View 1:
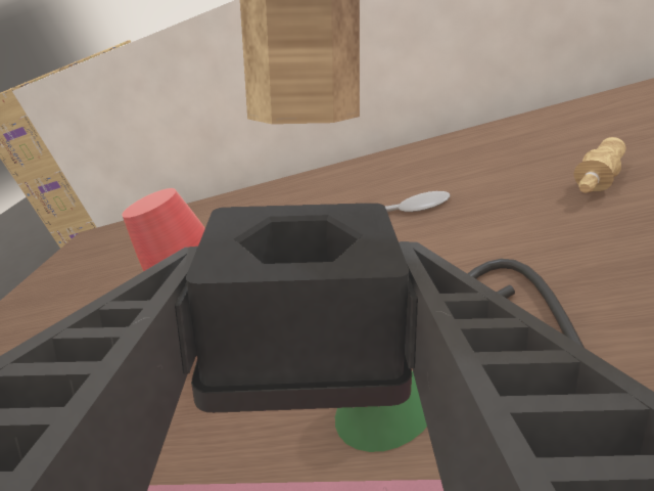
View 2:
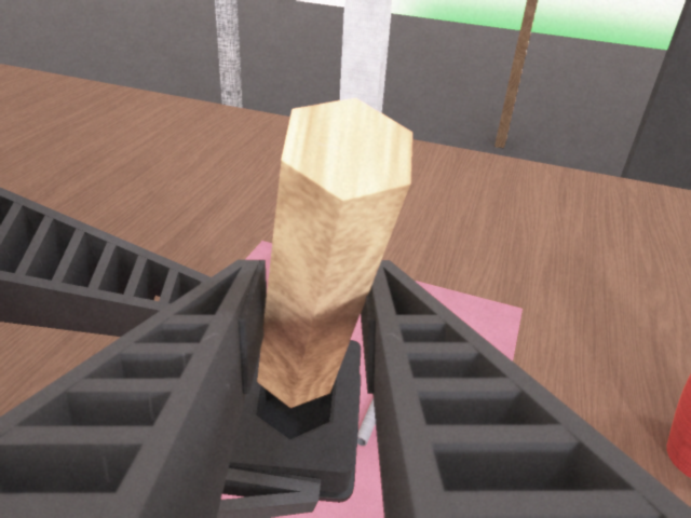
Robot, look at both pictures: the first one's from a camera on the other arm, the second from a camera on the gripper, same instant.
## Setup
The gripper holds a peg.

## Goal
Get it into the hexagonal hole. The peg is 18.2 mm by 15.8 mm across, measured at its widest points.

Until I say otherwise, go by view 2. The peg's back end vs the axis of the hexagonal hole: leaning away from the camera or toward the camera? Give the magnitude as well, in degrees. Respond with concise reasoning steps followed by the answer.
If it were straight, the peg would be seen about 24° from end-on
It's seen about 24° from end-on
Its back end leans 24 - 24 = 0°
=> 0°

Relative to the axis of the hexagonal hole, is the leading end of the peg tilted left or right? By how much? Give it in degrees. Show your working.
Leading end at [296, 368]
50 mm back along its center line: [329, 232]
If it were straight, that would be at [292, 227]
The difference has a component of 36.8 px right
At about 6.69 px/mm, that's 36.8 / 6.69 = 5.5 mm
Its back end leans asin(5.5 / 50) = 6° that way, so its leading end points left
=> Left, 6°

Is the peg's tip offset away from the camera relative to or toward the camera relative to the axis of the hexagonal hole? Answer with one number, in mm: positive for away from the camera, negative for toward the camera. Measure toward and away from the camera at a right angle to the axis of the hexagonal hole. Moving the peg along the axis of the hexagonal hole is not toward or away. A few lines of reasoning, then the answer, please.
View 2: leading end at [296, 368], hexagonal hole at [295, 396]
View 1: leading end at [303, 117], hexagonal hole at [298, 237]
Let g be the gap along the axis, d the offset away from view 2's camera, and s the offset to the right in view 2
s ≈ 0.6 mm
In view 2 it looks 6.1 mm out along the axis: 0.37 g + 0.93 d = 6.1
In view 1 it looks 19.3 mm out along the axis: 0.91 g - 0.06 d + 0.41 s = 19.3
Solving: g = 20.8 mm, d = -1.7 mm
=> -1.7

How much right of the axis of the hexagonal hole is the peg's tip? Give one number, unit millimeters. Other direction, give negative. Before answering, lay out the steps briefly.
Leading end at [296, 368], hexagonal hole at [295, 396]
Gap along the axis ≈ 20.9 mm
Pushed straight in, it lands at [297, 403]
Its miss has a component of 2.2 px right
Scale that way ≈ 4.02 px/mm
Offset = 2.2 / 4.02 = 0.5 mm
=> 0.5
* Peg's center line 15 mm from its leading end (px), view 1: [300, 18]
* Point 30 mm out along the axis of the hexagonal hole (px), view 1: [291, 59]
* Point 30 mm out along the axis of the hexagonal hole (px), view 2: [293, 342]
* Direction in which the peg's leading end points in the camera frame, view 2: [-0.17, 0.56, 0.81]
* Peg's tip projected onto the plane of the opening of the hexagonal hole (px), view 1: [307, 234]
